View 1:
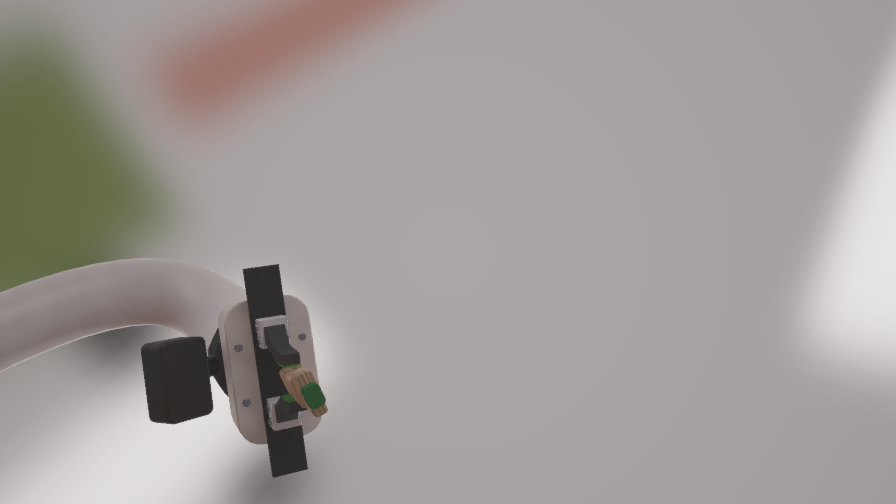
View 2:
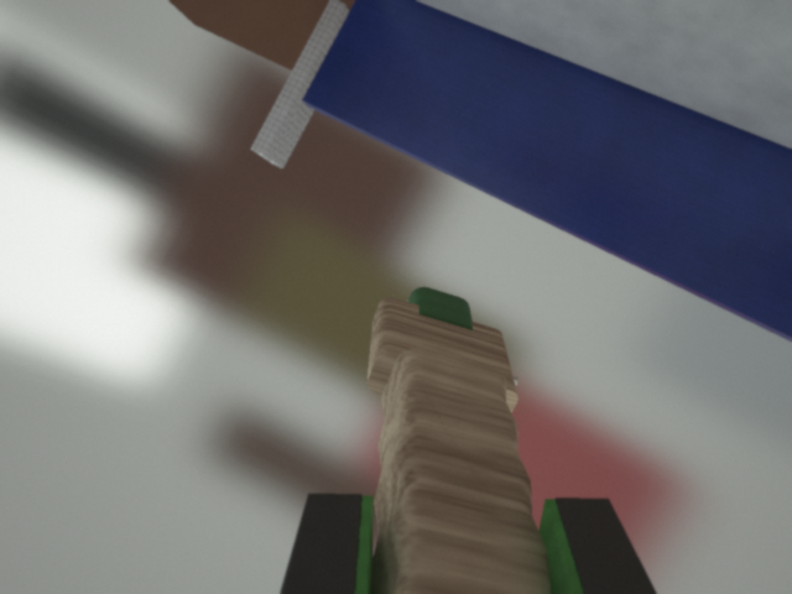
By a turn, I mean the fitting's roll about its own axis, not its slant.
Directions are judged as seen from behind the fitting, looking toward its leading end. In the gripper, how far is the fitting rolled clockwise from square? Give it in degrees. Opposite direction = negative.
18
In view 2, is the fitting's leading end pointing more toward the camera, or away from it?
Away
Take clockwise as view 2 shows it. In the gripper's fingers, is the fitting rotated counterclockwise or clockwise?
Clockwise
